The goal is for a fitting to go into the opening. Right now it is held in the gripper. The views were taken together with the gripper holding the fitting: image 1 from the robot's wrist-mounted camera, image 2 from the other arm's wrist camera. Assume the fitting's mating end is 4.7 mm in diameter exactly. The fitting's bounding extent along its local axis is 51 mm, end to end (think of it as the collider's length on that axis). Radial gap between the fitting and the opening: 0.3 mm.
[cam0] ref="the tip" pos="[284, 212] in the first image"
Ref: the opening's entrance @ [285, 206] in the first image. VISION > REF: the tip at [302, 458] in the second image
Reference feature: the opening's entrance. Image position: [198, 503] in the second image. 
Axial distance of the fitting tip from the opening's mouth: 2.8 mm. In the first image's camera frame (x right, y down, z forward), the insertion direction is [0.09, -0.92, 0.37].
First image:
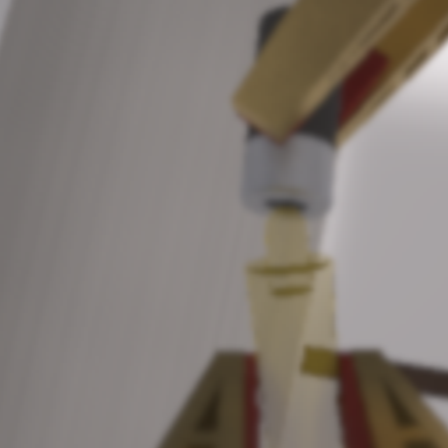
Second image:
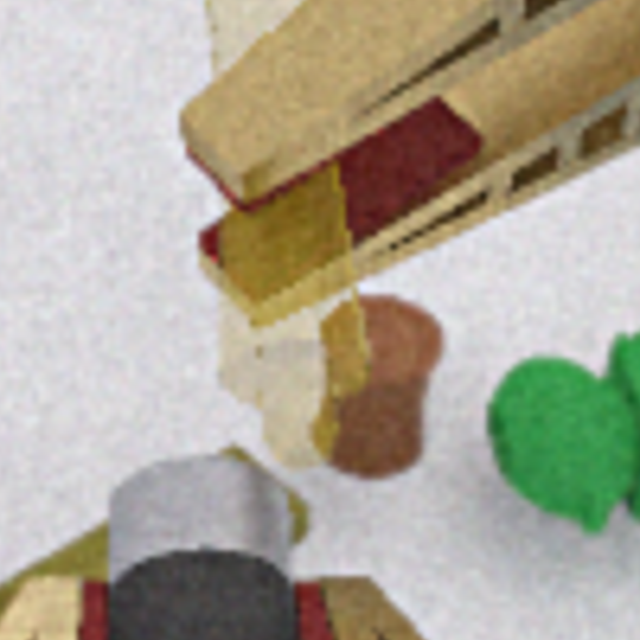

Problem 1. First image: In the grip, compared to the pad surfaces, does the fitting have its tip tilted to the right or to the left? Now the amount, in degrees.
Left, 3.7°
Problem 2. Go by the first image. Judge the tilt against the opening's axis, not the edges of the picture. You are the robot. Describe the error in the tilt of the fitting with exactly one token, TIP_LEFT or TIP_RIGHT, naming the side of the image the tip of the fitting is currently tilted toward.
TIP_LEFT
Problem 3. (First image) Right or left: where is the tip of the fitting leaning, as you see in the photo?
left
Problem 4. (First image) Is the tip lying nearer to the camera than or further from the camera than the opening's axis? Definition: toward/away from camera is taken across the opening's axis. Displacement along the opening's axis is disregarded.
Nearer
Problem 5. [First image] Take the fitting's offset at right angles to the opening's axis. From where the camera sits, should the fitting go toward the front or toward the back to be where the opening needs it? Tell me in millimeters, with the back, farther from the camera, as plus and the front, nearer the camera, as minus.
+6.6 mm
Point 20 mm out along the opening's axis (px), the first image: [269, 376]
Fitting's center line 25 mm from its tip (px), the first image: [304, 440]
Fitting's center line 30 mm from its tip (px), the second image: [269, 77]
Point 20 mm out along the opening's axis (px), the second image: [190, 262]
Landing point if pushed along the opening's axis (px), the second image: [305, 495]
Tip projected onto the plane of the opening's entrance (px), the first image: [286, 188]
